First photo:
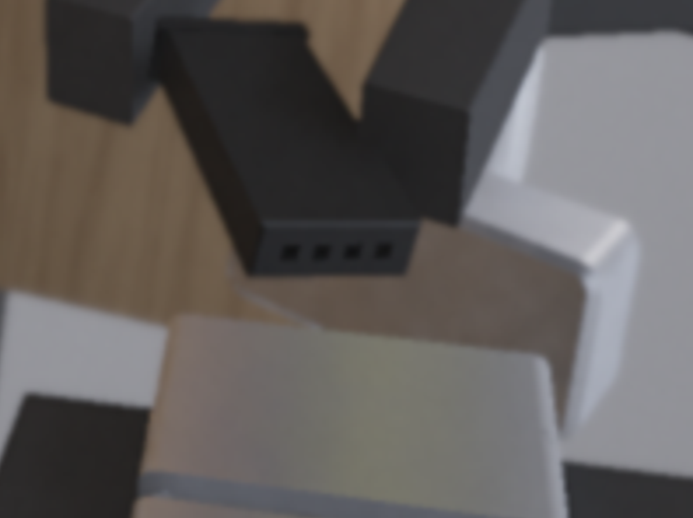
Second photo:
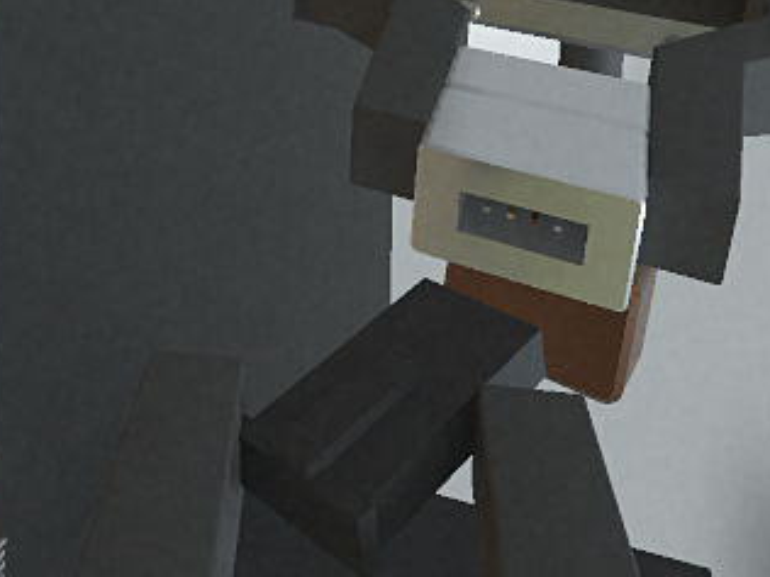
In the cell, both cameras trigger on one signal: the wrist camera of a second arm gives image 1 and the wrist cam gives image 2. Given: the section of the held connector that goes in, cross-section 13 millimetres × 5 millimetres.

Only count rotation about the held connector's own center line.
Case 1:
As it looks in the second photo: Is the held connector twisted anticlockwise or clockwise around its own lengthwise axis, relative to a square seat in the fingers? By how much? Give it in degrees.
Anticlockwise, 10°
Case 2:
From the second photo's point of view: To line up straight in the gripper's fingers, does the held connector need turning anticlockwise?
No
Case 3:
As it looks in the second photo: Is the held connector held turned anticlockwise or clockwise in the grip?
Anticlockwise
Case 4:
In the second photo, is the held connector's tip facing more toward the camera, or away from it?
Away
